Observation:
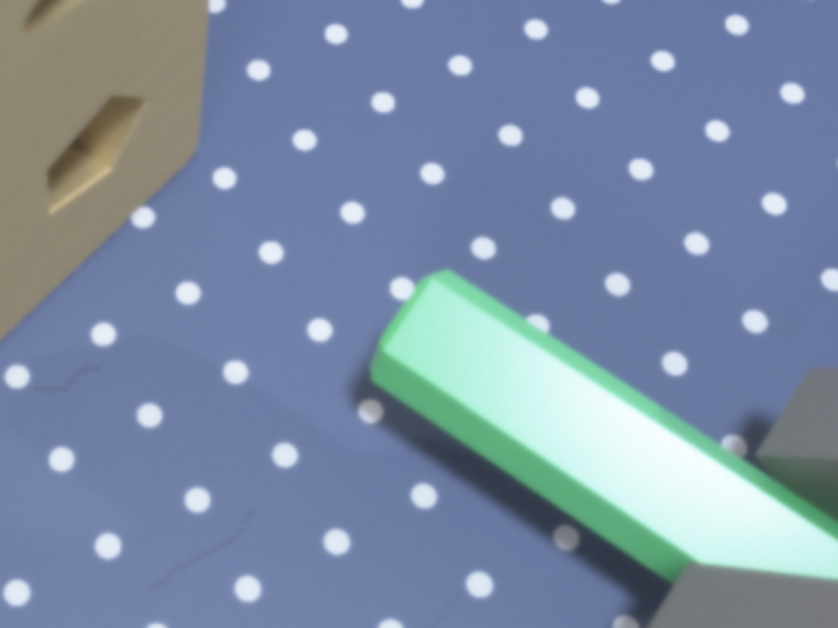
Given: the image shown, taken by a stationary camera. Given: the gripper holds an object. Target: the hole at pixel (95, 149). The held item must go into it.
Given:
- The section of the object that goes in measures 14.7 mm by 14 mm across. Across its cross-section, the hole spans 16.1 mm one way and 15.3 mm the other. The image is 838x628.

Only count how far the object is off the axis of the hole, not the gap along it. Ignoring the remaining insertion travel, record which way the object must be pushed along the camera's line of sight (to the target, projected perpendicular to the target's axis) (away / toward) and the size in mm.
Toward, 12 mm
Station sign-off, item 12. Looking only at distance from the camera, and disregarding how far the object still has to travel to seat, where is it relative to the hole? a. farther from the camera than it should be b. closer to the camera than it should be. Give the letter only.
a
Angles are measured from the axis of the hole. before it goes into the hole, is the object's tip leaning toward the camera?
yes
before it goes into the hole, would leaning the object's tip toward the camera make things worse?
yes
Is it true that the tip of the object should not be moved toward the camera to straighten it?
Yes
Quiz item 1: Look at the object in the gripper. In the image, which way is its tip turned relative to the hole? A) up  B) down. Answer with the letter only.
B
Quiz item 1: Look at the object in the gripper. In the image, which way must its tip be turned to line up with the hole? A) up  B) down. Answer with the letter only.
A
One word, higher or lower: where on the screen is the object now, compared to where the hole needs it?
higher
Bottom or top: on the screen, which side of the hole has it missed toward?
top
